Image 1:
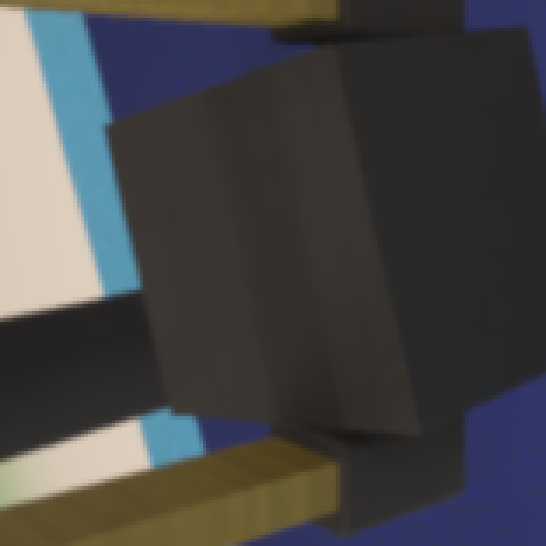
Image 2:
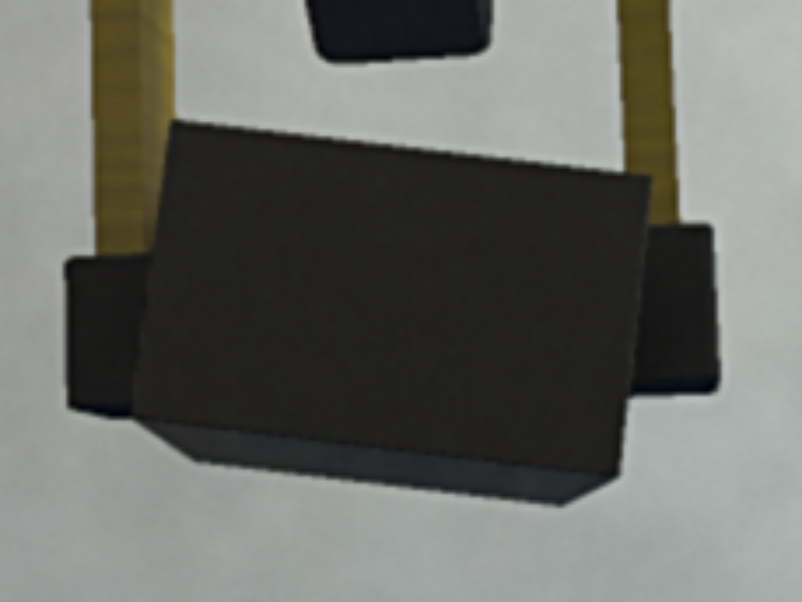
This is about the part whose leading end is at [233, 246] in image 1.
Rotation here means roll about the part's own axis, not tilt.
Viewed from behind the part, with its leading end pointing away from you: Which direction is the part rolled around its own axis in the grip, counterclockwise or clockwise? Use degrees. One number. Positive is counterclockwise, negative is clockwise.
9
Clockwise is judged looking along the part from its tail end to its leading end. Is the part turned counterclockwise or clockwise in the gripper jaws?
counterclockwise
